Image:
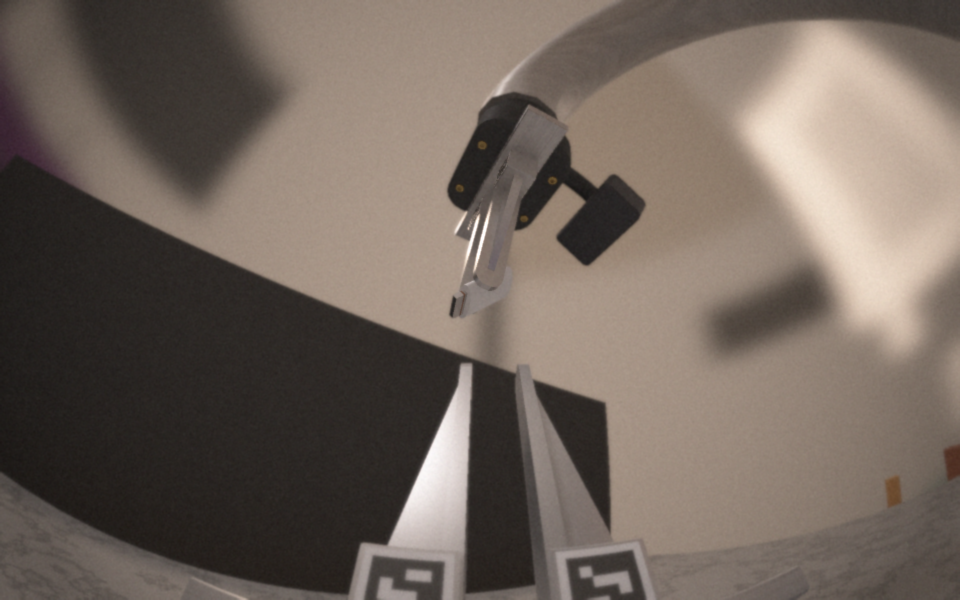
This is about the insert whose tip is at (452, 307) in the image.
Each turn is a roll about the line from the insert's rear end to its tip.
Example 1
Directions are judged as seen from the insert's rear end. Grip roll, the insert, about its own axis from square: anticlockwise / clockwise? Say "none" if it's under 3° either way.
Clockwise
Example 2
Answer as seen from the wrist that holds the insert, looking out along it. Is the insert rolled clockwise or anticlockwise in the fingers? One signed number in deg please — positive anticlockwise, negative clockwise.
-19
